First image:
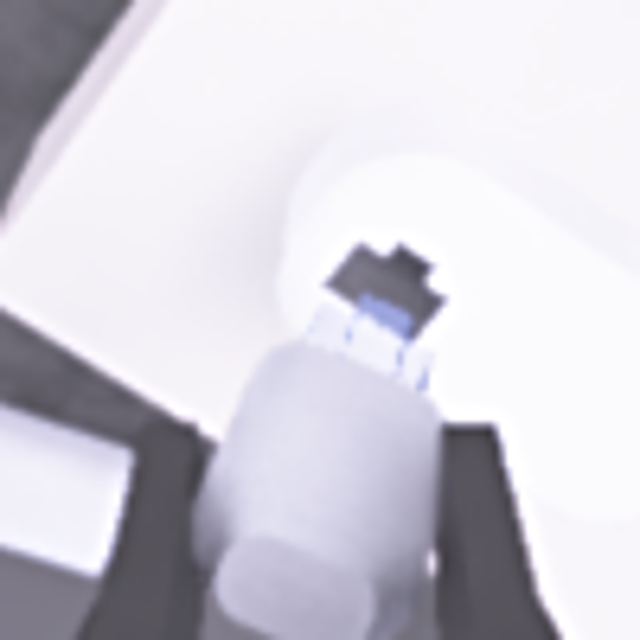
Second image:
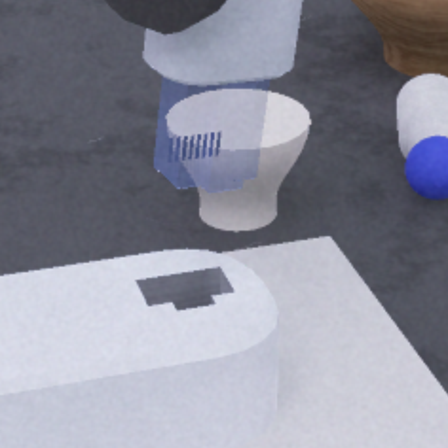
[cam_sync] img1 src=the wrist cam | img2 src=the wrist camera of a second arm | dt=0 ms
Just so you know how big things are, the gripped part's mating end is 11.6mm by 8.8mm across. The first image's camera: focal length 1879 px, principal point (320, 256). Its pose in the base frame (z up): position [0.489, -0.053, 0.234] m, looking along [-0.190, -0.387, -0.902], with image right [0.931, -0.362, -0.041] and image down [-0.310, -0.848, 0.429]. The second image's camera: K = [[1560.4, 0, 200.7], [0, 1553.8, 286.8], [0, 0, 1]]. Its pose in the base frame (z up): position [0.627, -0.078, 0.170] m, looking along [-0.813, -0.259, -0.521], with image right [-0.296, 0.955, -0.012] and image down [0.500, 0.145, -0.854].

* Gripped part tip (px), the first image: (364, 352)
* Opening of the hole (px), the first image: (386, 292)
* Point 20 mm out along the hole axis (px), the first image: (384, 388)
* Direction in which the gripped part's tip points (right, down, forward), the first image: [0.14, -0.36, 0.92]
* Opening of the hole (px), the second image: (184, 286)
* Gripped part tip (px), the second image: (204, 173)
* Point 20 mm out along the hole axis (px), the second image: (182, 152)
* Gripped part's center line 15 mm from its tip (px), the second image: (217, 64)
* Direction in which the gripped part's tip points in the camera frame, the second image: [-0.11, 0.86, 0.49]
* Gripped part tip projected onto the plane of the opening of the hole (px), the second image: (206, 285)
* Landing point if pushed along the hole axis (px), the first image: (367, 273)
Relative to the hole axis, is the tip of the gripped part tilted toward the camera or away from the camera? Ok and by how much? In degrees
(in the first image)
Away, 4 degrees
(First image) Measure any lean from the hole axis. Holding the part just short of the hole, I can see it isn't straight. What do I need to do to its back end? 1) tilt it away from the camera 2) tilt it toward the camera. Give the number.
1
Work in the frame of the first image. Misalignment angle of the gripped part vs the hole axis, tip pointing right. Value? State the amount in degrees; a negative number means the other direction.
6
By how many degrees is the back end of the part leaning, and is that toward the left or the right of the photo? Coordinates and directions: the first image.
6°, toward the left.
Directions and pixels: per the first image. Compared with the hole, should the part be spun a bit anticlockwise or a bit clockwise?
clockwise
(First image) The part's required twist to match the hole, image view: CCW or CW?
CW
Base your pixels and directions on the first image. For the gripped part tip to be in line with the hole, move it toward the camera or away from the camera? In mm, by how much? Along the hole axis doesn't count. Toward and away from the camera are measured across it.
Away, 2.1 mm
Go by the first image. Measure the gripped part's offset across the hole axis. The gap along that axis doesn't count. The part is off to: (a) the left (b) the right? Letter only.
a
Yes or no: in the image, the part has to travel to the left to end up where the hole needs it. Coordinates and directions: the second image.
Yes
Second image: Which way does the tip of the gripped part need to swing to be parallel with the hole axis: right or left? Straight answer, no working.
Right
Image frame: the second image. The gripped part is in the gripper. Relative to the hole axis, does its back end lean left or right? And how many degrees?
Right, 7 degrees
